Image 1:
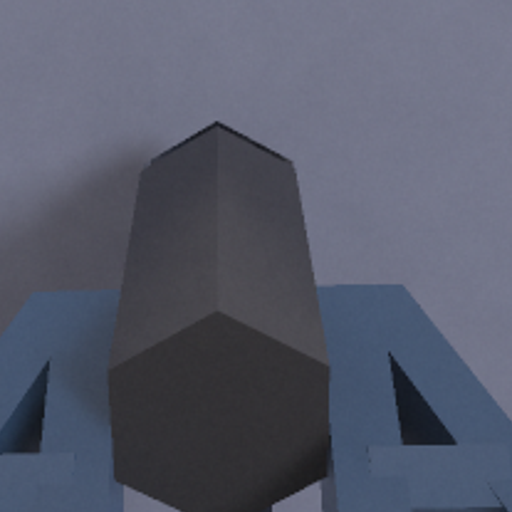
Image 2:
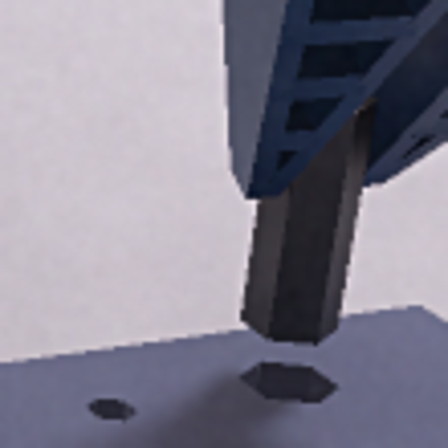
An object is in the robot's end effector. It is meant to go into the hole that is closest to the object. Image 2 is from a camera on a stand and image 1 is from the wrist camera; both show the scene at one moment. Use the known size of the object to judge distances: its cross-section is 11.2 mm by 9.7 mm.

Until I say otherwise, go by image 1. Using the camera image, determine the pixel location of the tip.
(218,211)
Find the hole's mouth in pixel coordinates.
(218,204)
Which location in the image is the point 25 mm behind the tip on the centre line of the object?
(219,397)
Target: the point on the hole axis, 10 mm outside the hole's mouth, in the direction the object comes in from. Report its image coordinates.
(220,256)
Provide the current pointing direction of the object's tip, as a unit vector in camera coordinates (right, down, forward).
[-0.01, -0.42, 0.91]
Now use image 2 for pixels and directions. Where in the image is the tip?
(288,324)
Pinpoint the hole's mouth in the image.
(289,382)
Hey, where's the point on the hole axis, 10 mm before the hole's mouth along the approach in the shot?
(302,301)
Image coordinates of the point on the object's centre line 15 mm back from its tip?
(308,201)
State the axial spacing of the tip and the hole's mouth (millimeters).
6.4 mm
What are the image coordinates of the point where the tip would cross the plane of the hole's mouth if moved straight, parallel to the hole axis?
(280,376)
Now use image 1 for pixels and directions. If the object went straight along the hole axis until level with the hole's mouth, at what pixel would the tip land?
(218,180)
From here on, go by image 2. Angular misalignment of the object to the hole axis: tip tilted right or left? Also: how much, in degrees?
0°
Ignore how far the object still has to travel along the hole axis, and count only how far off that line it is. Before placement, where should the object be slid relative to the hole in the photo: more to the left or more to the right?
It should be slid more to the right.
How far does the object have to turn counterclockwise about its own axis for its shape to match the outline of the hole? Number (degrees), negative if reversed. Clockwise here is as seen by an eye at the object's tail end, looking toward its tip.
0
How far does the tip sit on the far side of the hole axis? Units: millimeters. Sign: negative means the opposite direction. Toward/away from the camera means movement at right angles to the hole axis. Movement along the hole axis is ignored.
1.3
